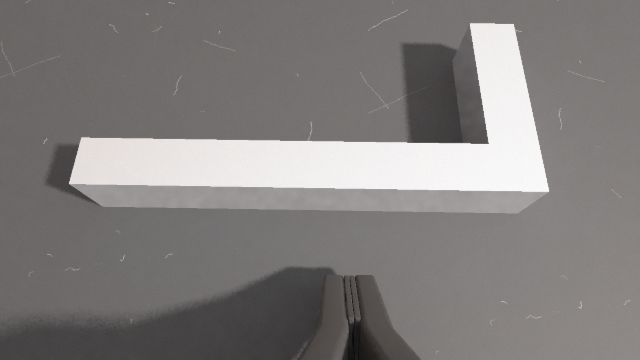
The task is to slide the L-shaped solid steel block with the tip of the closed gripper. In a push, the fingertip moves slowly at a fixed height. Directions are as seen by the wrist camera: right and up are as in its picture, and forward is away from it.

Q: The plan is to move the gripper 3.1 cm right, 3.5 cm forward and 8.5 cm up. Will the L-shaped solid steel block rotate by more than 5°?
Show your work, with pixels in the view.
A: The push goes from (348, 295) to (415, 70).
In the view, it goes mostly up.
The center of mass is at (358, 155). Projected to the push's height, it's at (357, 159).
The push's line passes right of the center of mass.
Pushing up, right of the center of mass, turns it counterclockwise.
Answer: Yes.
